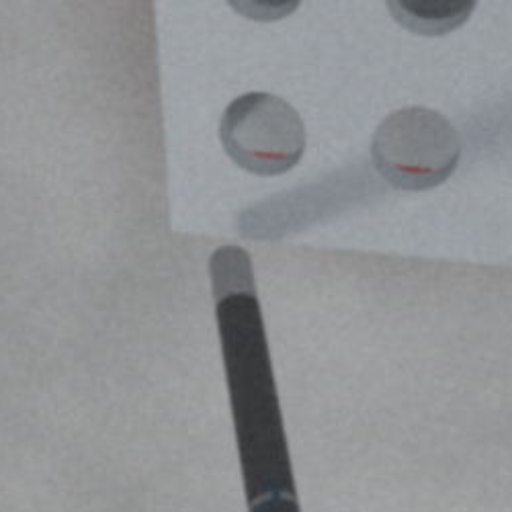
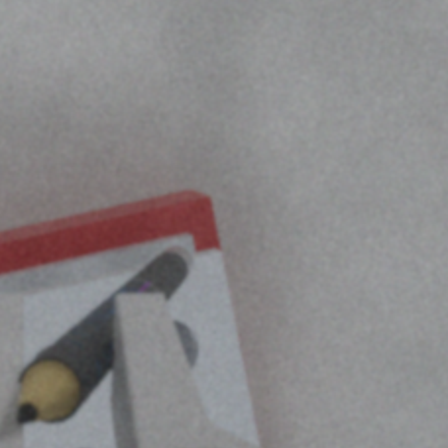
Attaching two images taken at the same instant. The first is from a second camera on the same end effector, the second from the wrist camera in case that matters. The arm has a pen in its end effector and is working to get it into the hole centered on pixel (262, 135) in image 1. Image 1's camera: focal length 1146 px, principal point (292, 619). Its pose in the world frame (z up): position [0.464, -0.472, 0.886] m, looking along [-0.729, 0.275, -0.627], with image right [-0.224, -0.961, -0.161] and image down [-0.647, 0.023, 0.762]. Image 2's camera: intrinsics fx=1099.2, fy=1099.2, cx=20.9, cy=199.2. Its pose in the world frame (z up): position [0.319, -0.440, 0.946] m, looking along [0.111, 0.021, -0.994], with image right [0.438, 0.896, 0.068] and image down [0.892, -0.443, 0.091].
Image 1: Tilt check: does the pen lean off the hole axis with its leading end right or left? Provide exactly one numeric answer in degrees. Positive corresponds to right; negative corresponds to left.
-19
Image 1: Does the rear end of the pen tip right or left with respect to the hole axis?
Right
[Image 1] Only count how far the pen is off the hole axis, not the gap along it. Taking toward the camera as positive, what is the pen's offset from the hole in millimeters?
-19.2 mm
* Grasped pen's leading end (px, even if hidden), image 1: (228, 259)
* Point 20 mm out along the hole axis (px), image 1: (237, 206)
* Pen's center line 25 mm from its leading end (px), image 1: (248, 367)
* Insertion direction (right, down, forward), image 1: [0.16, -0.76, 0.63]
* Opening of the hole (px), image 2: (167, 350)
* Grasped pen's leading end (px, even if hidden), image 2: (176, 262)
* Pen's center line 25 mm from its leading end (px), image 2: (160, 278)
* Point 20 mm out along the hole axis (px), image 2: (188, 374)
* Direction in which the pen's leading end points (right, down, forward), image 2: [0.25, -0.06, 0.97]
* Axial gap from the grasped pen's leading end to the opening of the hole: 4.9 mm
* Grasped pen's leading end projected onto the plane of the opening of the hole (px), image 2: (171, 259)
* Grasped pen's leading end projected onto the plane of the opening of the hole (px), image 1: (234, 242)
